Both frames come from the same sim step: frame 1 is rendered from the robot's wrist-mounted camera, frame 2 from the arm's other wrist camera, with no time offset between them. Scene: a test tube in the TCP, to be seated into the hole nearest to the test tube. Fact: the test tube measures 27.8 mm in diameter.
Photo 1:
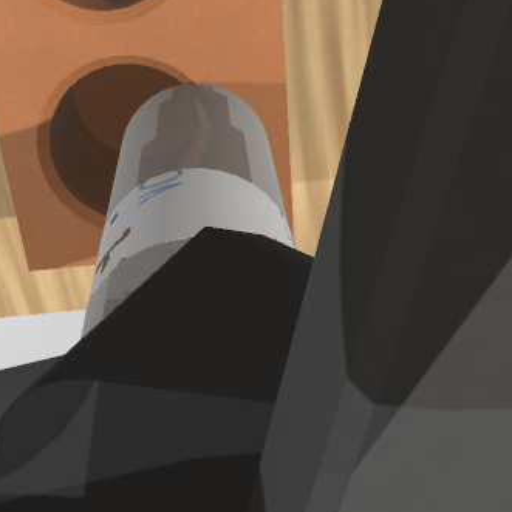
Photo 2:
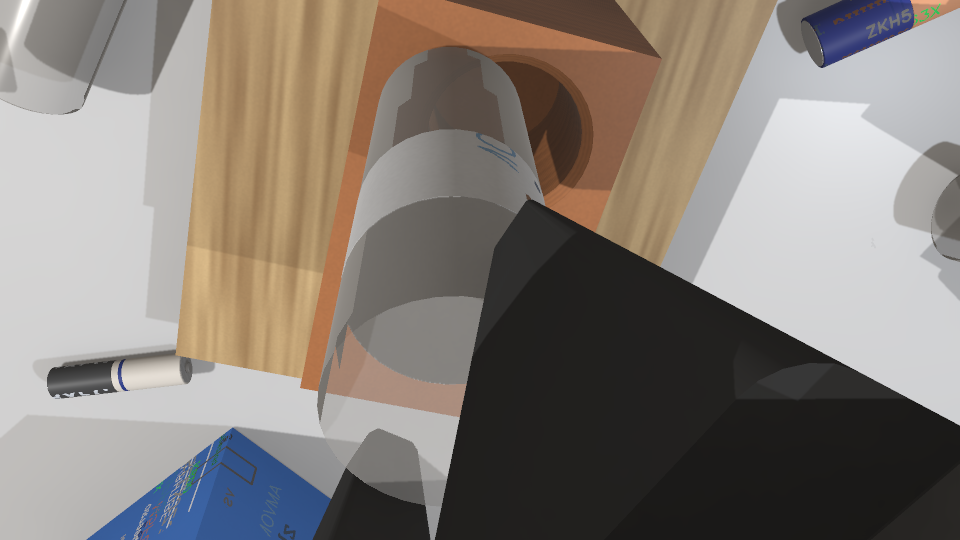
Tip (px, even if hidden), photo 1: (195, 155)
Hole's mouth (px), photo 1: (131, 149)
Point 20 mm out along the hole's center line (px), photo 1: (123, 190)
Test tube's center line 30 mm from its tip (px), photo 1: (196, 221)
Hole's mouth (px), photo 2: (505, 141)
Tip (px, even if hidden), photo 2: (449, 116)
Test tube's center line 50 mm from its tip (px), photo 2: (451, 239)
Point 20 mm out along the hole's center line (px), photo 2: (512, 184)
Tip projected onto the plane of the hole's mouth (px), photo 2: (449, 116)
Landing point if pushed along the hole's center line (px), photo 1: (195, 155)
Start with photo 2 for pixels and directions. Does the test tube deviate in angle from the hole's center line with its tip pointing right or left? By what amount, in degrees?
0 deg
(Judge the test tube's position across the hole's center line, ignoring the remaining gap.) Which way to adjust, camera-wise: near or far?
Far.
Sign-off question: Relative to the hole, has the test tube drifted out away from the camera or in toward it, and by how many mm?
In toward the camera, 6 mm
